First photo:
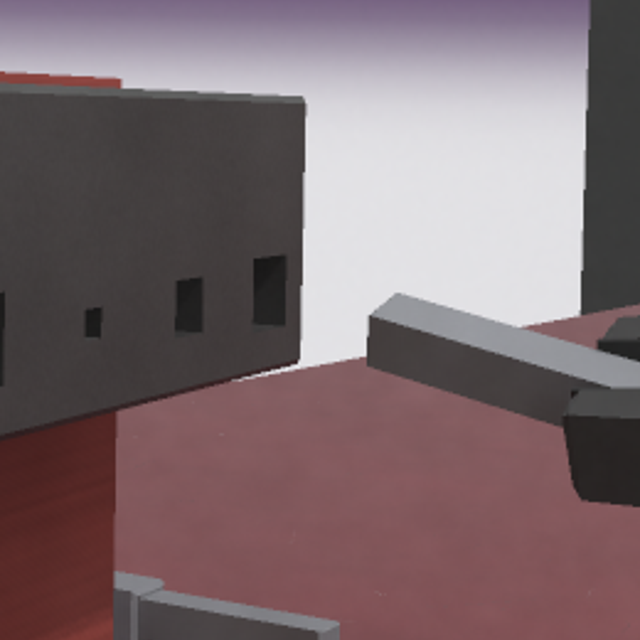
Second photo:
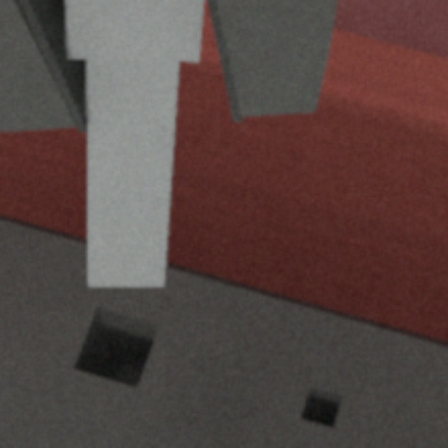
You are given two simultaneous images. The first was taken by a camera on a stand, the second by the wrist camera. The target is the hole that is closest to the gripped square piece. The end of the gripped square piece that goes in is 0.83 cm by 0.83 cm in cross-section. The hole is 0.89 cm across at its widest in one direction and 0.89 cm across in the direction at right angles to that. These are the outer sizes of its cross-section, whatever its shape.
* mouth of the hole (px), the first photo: (189, 307)
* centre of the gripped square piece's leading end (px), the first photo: (379, 328)
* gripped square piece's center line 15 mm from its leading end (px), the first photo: (474, 356)
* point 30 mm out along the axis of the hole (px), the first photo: (368, 320)
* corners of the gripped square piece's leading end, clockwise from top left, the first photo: (368, 315), (393, 295), (390, 340), (366, 361)
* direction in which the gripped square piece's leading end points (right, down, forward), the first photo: [-0.84, -0.24, 0.49]
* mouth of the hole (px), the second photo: (117, 347)
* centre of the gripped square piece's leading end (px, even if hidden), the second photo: (126, 256)
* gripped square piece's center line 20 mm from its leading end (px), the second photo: (129, 153)
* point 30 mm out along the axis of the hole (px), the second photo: (89, 261)
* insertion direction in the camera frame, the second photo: [-0.02, 0.50, 0.87]
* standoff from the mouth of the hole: 33.9 mm
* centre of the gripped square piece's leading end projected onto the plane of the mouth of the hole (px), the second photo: (152, 354)
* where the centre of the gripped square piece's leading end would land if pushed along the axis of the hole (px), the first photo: (174, 312)
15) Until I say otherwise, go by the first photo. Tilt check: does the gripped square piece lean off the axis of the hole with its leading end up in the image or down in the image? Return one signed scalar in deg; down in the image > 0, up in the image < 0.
-11
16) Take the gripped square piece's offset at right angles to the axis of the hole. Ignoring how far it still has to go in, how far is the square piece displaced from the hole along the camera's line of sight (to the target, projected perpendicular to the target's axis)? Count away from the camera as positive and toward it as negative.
-4.7 mm
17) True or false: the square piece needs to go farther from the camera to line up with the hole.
True
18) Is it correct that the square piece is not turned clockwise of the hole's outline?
Yes
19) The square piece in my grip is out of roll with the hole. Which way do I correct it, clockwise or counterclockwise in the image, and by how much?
Clockwise, by 20°.
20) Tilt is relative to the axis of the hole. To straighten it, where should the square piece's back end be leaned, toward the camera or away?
It should be leaned away from the camera.
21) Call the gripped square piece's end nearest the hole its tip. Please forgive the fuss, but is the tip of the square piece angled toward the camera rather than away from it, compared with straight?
No
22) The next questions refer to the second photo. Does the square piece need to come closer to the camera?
No.
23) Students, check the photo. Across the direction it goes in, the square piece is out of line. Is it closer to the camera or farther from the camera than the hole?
Closer
